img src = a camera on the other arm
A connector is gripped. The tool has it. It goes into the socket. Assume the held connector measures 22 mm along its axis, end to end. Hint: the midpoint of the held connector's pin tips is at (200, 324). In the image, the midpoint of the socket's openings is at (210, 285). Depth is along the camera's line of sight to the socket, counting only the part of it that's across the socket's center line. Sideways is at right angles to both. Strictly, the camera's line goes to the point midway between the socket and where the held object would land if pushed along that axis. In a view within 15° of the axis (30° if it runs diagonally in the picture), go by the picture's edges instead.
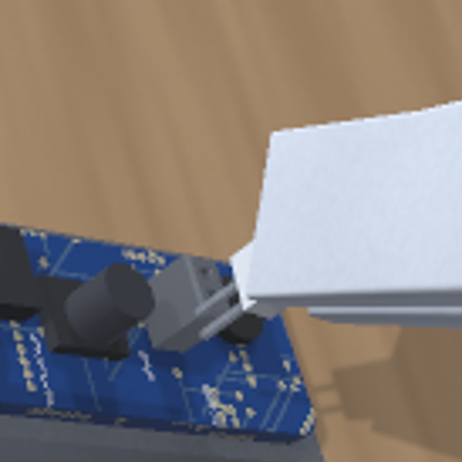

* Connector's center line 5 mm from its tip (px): (236, 298)
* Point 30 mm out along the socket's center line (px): (446, 122)
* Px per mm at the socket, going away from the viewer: 5.8
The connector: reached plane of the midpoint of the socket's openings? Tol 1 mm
Yes
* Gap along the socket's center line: 0.2 mm
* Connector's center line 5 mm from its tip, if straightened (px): (236, 300)
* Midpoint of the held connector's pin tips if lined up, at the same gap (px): (212, 284)
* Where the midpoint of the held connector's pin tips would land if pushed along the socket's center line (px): (199, 325)
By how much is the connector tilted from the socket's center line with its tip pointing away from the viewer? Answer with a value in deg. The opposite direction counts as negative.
-2
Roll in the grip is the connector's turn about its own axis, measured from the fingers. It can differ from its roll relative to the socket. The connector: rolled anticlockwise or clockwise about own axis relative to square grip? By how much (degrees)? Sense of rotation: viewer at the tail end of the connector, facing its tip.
Can't tell exactly from this view: probably between 8 degrees clockwise and 33 degrees anticlockwise. A closer look or another angle would help.
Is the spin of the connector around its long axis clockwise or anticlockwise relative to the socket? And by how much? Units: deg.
Unclear from this view: probably between 32 degrees clockwise and 10 degrees anticlockwise. I'd look again from closer, or from another side.
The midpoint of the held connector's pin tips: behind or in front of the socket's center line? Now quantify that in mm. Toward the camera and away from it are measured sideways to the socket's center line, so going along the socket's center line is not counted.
5.6 mm in front
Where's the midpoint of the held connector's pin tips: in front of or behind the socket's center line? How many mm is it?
5.6 mm in front
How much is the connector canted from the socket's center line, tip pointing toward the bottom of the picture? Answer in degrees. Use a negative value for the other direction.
+2
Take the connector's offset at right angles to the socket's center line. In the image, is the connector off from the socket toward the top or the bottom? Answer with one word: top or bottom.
bottom
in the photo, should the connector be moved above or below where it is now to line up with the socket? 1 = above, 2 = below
1
